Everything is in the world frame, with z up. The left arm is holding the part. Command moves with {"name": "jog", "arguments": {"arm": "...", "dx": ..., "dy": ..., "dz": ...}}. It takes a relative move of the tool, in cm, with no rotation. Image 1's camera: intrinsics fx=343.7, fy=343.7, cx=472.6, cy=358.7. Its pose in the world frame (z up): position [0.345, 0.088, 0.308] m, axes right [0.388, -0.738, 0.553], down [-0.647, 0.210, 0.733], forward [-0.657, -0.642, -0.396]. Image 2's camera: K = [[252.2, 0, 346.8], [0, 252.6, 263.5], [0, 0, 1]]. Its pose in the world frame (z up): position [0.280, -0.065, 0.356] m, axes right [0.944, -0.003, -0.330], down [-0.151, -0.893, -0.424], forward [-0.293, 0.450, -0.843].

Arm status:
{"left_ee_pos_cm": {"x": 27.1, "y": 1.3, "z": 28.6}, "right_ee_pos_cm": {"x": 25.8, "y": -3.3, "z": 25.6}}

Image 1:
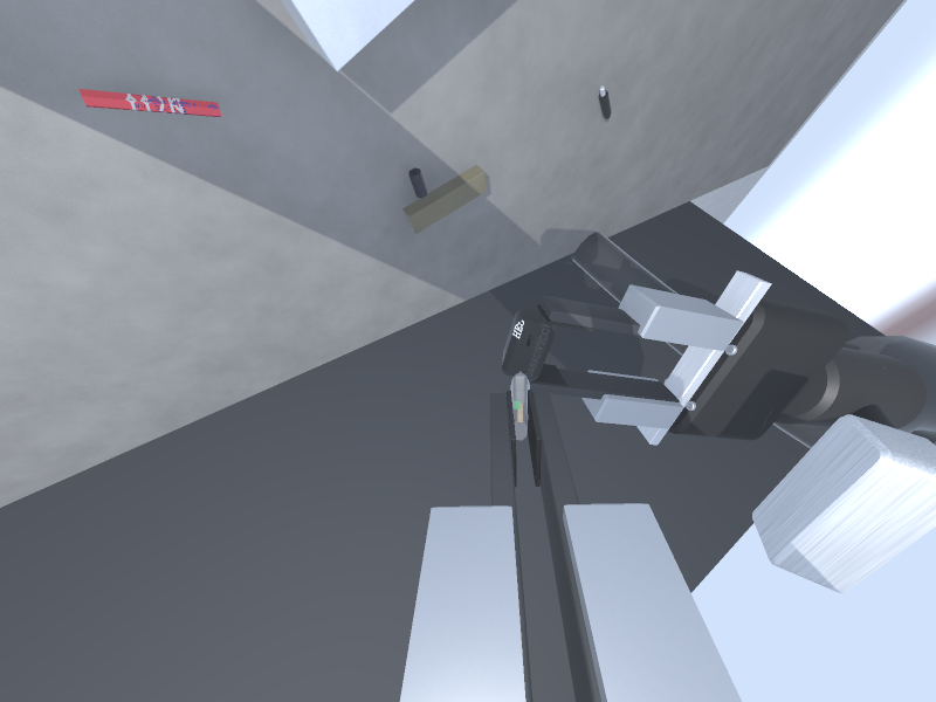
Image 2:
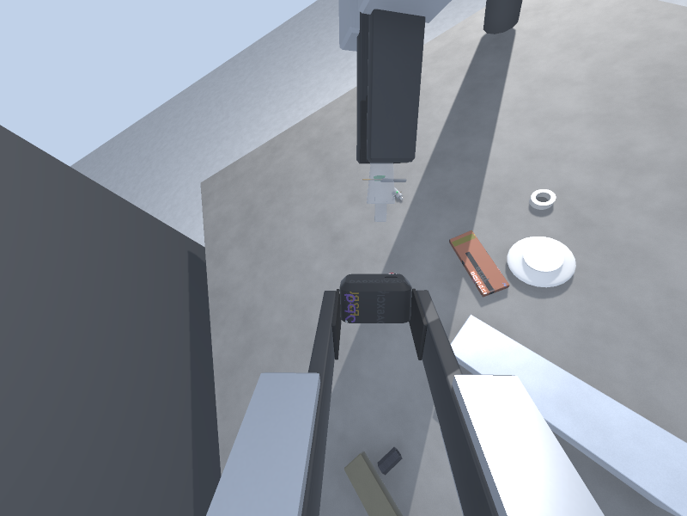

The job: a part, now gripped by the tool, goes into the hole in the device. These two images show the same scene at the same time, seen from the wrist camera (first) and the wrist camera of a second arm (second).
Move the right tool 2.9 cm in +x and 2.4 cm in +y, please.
{"name": "jog", "arguments": {"arm": "right", "dx": 2.9, "dy": 2.4, "dz": 0.0}}
